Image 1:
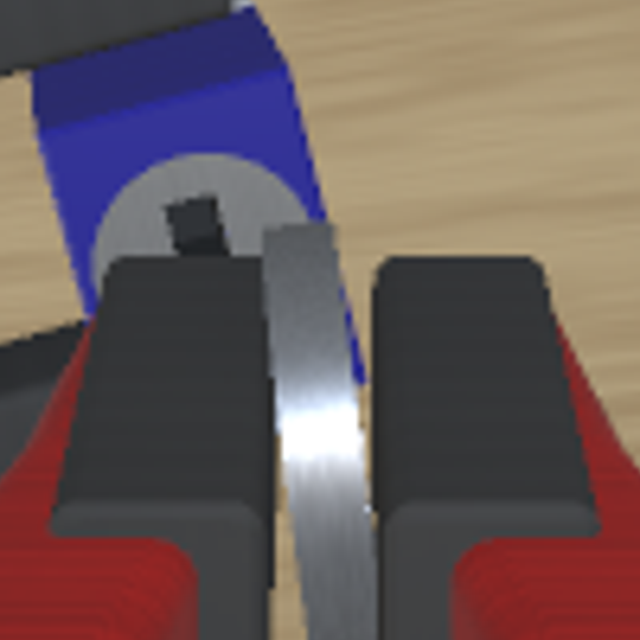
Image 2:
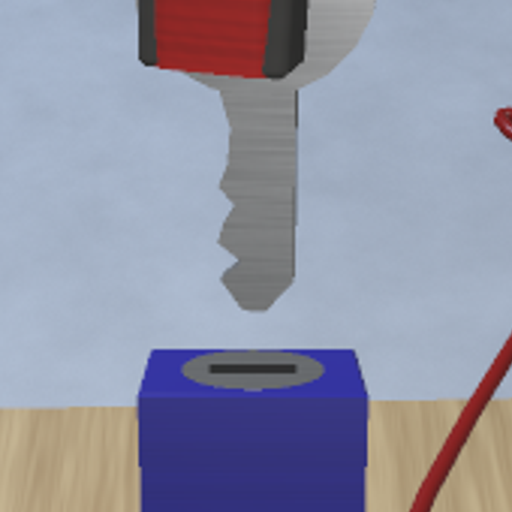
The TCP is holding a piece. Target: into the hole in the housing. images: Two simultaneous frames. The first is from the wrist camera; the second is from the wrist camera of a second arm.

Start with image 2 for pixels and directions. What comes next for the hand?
Tilt the piece's rear end 6° away from the camera, pivoting on its leading end. Twist it 7° counterclockwise, as seen from its rear end. Move the piece 6 mm toward the camera. Then push it straight in.

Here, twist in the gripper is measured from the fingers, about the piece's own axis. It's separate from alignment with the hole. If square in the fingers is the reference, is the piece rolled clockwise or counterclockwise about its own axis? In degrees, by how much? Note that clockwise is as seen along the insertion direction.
counterclockwise, 7°

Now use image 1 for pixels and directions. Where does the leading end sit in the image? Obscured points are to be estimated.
(310, 261)

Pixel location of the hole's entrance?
(205, 263)

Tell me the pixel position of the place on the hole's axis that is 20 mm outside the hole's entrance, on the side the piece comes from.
(236, 366)

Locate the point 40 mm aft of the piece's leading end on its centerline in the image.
(333, 532)

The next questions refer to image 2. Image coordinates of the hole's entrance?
(252, 368)

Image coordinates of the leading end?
(255, 307)

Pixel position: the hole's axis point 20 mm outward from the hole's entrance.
(252, 149)

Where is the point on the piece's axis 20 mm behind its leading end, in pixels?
(255, 94)

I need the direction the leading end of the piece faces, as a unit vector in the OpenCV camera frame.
[0.00, 0.91, 0.42]

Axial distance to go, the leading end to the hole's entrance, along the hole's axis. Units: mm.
5 mm

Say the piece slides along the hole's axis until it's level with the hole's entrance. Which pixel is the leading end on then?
(255, 352)

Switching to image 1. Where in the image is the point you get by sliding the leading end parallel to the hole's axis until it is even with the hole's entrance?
(301, 241)

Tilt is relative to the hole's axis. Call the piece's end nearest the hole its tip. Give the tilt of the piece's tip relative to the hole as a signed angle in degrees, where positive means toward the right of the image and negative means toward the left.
+6°
